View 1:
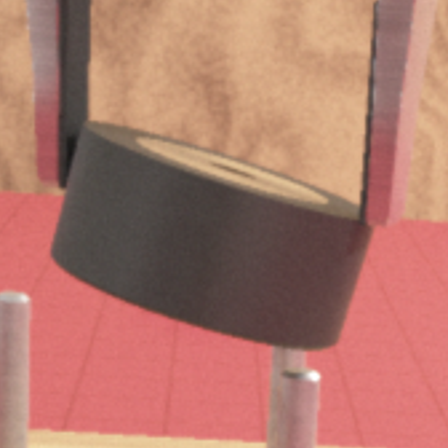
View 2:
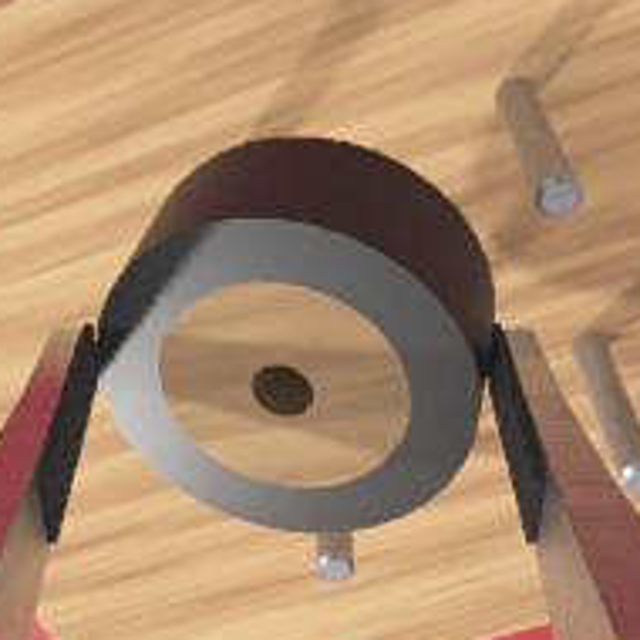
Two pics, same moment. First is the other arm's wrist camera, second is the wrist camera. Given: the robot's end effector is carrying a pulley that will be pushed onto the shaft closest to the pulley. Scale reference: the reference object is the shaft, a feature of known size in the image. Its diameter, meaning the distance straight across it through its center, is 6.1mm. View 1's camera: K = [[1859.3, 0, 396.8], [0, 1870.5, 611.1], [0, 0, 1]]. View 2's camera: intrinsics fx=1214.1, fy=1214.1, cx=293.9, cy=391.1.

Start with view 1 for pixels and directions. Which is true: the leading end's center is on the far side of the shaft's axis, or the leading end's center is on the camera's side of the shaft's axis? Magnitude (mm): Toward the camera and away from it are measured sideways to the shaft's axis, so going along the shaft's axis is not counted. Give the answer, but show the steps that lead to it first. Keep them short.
View 1: leading end at (195, 300), shaft at (300, 370)
View 2: leading end at (317, 295), shaft at (212, 318)
Let g be the gap along the axis, d the offset away from view 1's camera, and s the offset to the right in view 1
s ≈ -16.3 mm
In view 1 it looks 9.1 mm out along the axis: 0.98 g + 0.21 d + 0.01 s = 9.1
In view 2 it looks -4.5 mm out along the axis: 0.49 g + 0.77 d + 0.41 s = -4.5
Solving: g = 10.2 mm, d = -3.7 mm
Final answer: camera's side, 3.7 mm
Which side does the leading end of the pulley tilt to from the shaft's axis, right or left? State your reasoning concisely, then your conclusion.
Leading end at (195, 300)
10 mm back along its center line: (214, 235)
If it were straight, that would be at (198, 232)
The difference has a component of 16.2 px right
At about 6.87 px/mm, that's 16.2 / 6.87 = 2.4 mm
Its rear end leans asin(2.4 / 10) = 14° that way, so its leading end points left
Final answer: left
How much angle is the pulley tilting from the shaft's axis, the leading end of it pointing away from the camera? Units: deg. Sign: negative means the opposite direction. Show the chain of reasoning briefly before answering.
If it were straight, the pulley would be seen about 80° from end-on
It's seen about 81° from end-on
Its rear end leans 81 - 80 = 1° away from the camera, so its leading end points towards the camera
Final answer: -1
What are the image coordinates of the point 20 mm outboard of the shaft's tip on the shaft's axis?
(308, 237)
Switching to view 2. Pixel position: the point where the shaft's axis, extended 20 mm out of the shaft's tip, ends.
(203, 398)
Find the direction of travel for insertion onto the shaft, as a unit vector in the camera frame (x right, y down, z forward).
[0.00, -0.54, 0.84]
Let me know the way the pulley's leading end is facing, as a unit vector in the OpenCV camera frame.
[0.21, -0.61, 0.76]
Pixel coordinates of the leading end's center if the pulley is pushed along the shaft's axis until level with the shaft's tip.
(316, 259)
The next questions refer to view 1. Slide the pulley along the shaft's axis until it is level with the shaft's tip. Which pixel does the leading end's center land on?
(192, 368)
